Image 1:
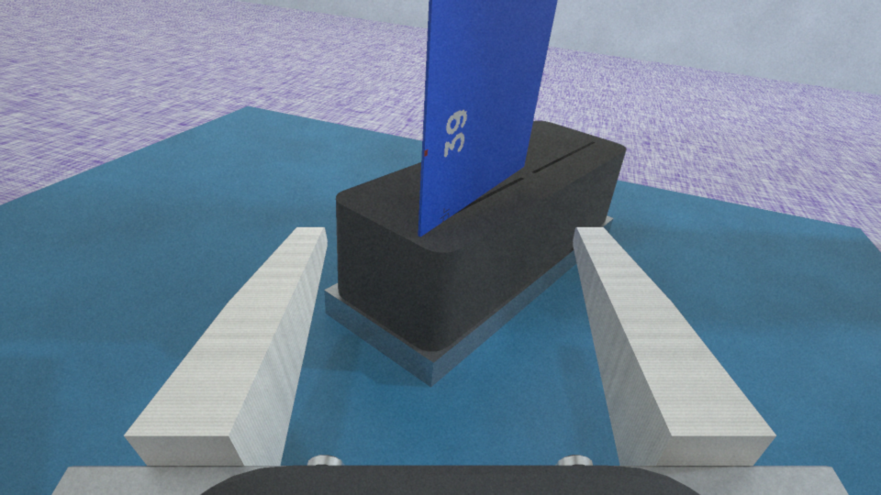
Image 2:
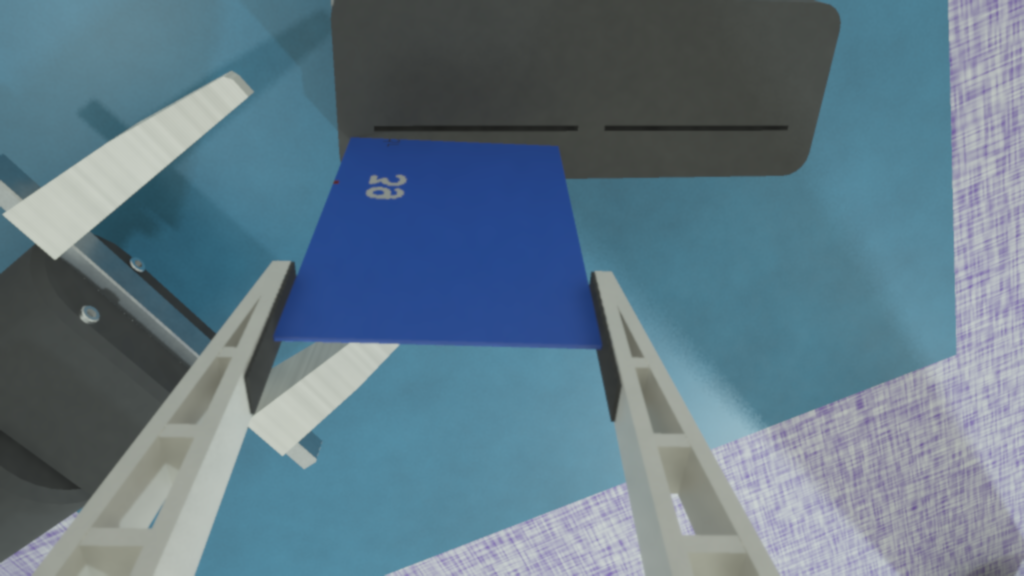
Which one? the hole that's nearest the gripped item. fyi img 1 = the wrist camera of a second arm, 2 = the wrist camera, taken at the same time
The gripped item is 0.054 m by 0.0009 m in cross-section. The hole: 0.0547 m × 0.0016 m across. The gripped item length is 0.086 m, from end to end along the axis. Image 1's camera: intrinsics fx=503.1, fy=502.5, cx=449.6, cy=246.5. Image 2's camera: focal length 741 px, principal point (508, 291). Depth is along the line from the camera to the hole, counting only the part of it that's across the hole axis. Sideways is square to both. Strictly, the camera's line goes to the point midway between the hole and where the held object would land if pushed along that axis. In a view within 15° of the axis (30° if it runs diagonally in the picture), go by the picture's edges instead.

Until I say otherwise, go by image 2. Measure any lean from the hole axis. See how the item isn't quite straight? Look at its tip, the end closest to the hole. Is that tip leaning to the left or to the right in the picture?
Right
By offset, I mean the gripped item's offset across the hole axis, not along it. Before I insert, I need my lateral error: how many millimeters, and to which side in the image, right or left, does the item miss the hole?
7.1 mm, left
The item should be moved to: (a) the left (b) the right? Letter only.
b
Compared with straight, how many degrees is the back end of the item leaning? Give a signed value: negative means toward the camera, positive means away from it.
+2°
